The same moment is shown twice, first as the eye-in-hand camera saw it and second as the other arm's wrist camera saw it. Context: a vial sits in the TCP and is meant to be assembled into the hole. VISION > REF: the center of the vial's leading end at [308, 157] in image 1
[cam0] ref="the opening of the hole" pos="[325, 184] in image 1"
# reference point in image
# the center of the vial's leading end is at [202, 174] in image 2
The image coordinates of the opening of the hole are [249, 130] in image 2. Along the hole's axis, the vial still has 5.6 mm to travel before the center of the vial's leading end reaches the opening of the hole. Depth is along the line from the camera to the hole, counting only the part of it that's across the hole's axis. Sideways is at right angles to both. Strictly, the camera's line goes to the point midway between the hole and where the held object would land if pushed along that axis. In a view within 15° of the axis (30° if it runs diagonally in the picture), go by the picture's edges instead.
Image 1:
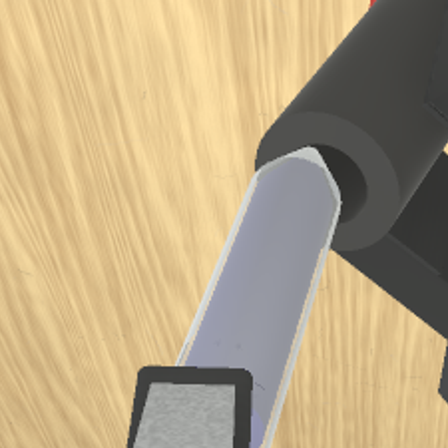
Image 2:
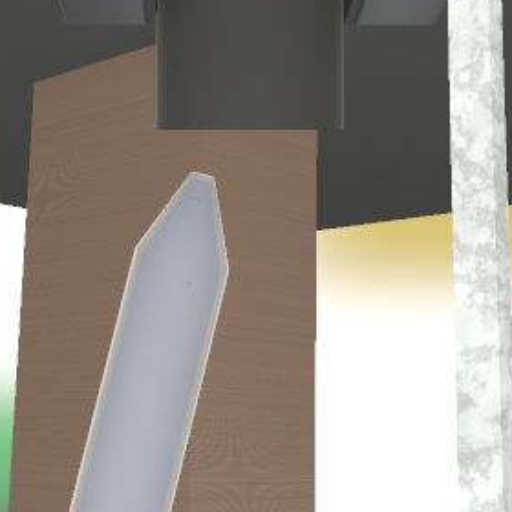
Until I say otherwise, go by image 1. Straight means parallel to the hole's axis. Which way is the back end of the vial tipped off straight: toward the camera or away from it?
The back end is tipped toward the camera.
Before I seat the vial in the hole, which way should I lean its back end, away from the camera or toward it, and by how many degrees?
Away from the camera, by 12 degrees.
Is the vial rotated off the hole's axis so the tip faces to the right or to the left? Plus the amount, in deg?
left, 10 degrees
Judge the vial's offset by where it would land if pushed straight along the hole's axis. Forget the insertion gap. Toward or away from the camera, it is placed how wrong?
Too much toward the camera
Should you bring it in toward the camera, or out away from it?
Out away from it
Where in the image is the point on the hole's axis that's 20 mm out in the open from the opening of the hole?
[262, 269]
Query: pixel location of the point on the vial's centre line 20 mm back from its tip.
[279, 241]
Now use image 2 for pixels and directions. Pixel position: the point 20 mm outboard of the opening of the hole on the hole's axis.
[249, 295]
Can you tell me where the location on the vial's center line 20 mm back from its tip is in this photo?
[164, 330]
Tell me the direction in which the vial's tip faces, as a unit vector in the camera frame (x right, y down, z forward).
[0.24, -0.97, 0.09]
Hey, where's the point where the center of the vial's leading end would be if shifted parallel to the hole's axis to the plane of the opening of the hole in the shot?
[202, 129]
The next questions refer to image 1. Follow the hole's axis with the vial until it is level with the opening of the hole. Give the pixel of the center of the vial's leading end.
[326, 134]
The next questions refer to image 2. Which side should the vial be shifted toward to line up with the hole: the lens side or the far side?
the lens side
